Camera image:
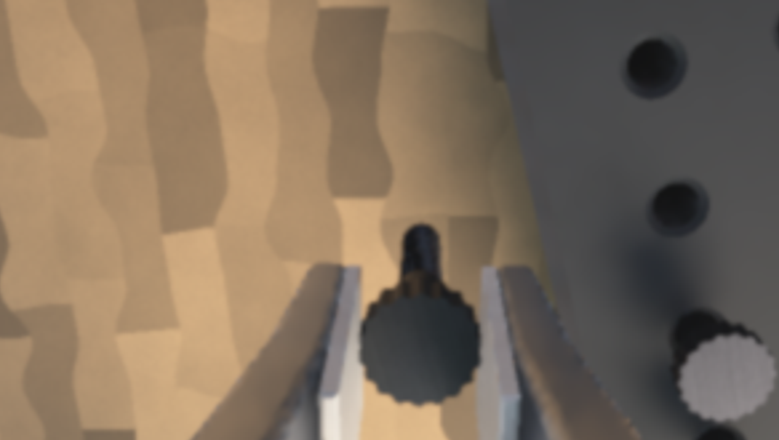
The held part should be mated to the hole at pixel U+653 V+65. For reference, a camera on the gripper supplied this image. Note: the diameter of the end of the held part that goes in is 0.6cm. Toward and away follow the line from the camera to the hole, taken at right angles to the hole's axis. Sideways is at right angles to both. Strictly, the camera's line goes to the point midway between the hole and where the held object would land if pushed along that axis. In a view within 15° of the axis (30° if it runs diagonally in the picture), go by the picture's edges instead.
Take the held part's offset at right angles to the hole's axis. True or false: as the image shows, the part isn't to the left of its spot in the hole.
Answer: False
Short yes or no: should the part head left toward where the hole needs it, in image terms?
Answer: No
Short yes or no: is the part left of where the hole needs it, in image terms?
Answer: Yes
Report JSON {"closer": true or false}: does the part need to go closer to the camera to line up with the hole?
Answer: {"closer": true}
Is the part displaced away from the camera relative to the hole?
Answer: Yes
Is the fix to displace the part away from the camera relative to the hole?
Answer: No
